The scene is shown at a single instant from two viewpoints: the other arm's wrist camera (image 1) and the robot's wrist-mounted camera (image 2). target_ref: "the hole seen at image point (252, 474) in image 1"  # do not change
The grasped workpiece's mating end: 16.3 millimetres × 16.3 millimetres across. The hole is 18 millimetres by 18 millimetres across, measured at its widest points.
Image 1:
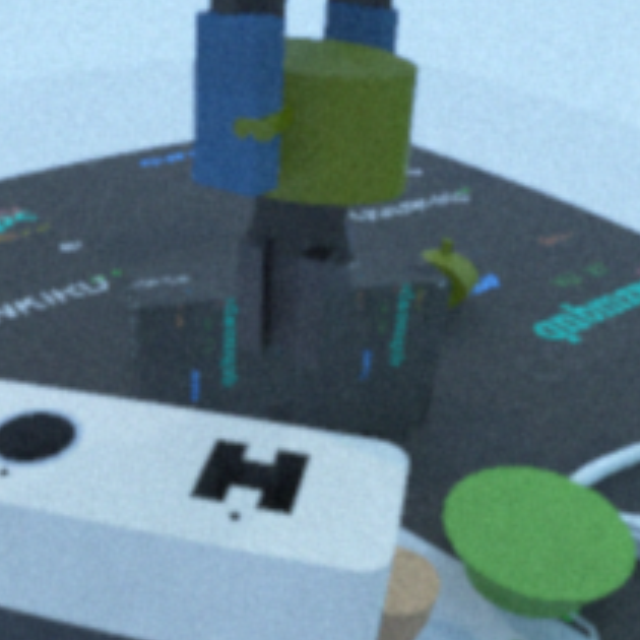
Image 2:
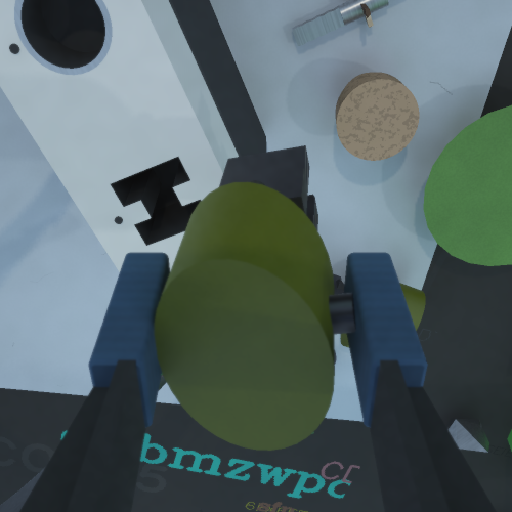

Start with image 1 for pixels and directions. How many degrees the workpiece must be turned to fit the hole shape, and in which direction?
10° counterclockwise

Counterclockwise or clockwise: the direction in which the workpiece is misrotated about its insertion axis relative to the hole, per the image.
clockwise

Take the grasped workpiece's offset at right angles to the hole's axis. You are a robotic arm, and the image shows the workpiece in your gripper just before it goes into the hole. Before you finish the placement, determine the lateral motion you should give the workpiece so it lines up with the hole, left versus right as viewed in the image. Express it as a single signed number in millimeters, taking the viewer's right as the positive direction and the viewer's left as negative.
-6.2 mm

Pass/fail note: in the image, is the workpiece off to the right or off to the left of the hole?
Off to the right

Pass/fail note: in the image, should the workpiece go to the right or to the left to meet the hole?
To the left

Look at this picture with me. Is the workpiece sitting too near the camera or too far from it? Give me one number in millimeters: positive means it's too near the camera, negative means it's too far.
-27.8 mm

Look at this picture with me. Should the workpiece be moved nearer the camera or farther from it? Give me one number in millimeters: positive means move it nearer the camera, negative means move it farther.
+27.8 mm

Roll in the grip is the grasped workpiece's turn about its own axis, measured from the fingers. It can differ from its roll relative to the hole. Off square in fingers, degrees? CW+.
-12°

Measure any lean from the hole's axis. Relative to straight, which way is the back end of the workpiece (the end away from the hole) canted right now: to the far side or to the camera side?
Camera side
